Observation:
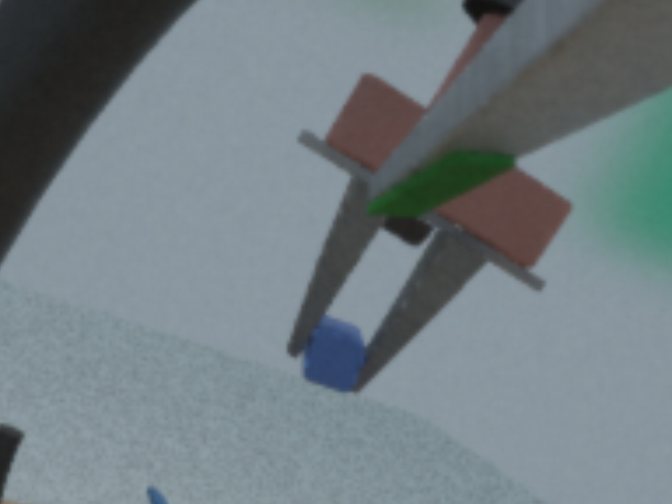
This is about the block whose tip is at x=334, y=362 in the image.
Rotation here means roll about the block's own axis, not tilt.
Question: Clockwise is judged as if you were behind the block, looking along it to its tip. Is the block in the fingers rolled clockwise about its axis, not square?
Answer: yes
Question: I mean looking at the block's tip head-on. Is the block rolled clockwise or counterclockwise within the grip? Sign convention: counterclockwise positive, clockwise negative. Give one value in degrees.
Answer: 12.1
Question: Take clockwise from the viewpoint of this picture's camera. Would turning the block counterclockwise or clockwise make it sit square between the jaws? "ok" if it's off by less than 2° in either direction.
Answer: clockwise
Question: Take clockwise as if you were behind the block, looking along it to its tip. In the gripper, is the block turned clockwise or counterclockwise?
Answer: clockwise
